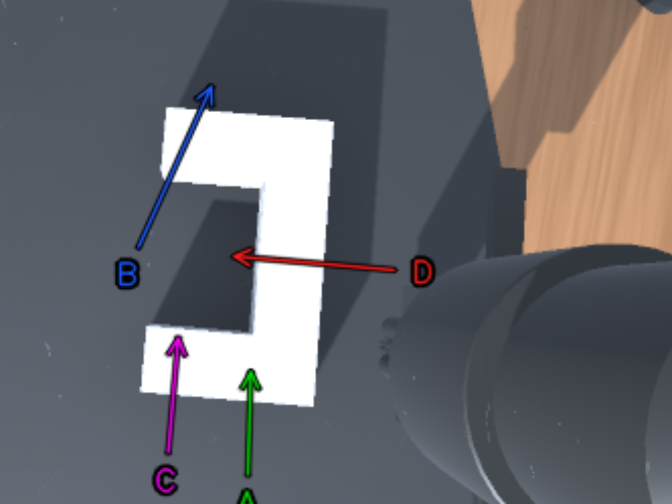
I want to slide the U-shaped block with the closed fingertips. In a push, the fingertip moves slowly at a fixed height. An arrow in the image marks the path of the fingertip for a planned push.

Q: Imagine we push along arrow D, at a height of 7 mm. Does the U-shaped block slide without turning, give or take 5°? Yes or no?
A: Yes
